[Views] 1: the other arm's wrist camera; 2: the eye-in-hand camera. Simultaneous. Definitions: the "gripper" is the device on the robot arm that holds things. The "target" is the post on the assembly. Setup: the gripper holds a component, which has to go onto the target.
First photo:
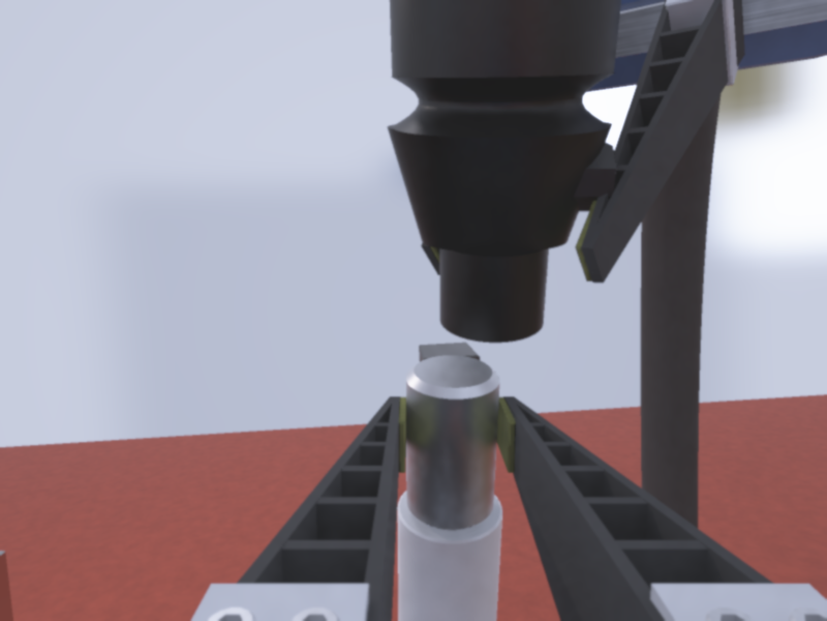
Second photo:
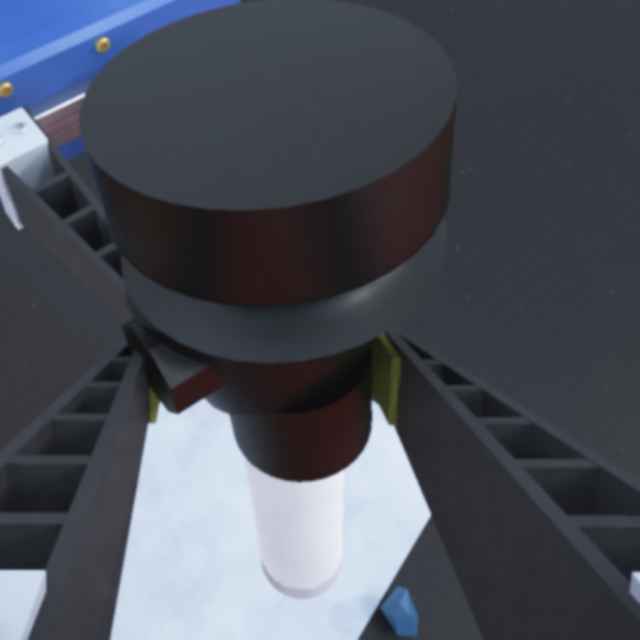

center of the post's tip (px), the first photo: (452, 370)
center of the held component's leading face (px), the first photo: (491, 320)
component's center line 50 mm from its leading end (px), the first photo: (497, 147)
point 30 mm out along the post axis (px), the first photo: (455, 259)
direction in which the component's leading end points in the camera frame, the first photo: [0.02, 0.92, 0.39]
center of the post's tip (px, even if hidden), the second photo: (284, 340)
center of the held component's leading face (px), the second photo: (301, 419)
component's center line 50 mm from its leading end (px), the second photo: (283, 256)
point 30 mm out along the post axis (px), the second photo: (278, 260)
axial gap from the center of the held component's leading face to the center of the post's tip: 6.2 mm
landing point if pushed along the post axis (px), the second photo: (302, 433)
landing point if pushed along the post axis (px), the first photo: (490, 340)

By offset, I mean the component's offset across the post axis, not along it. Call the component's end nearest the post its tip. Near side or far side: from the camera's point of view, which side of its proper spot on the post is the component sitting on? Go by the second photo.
Near side

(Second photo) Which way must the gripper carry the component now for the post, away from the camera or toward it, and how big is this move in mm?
Away from the camera, 25.3 mm.

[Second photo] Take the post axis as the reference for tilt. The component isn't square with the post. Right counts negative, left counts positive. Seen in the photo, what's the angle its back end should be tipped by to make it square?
-1.8°

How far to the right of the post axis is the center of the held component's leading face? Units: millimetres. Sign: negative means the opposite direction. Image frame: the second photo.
2.7

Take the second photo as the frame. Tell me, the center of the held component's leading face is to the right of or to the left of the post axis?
right

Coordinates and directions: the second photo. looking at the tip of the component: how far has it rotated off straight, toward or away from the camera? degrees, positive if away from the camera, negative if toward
-4.4°

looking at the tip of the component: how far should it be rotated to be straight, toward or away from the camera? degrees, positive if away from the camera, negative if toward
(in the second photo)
+4.4°
